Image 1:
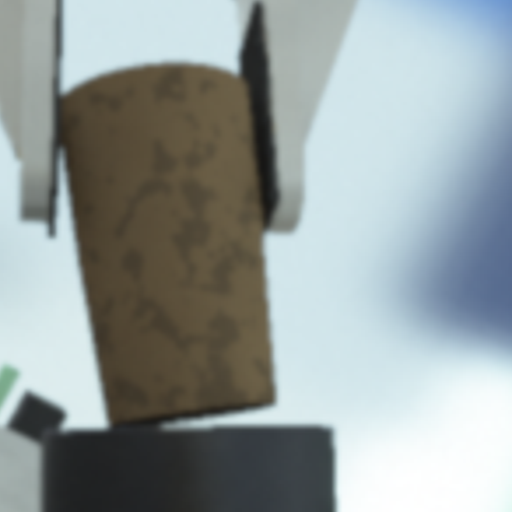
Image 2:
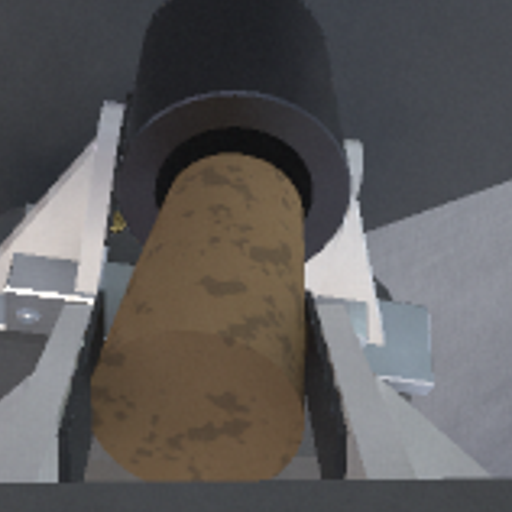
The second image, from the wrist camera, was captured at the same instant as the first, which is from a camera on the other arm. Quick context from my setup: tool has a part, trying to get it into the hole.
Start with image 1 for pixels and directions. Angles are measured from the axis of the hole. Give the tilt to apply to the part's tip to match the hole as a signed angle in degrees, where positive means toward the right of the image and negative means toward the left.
-7°

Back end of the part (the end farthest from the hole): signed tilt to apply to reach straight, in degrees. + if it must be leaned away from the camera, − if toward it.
-2°

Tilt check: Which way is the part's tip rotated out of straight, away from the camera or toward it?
The tip is rotated 2° toward the camera.

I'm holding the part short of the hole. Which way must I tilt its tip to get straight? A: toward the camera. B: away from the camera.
B

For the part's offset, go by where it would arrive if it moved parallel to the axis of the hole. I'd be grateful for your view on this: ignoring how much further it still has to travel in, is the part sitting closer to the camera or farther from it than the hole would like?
closer

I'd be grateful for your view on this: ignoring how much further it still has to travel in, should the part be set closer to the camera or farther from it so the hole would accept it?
farther
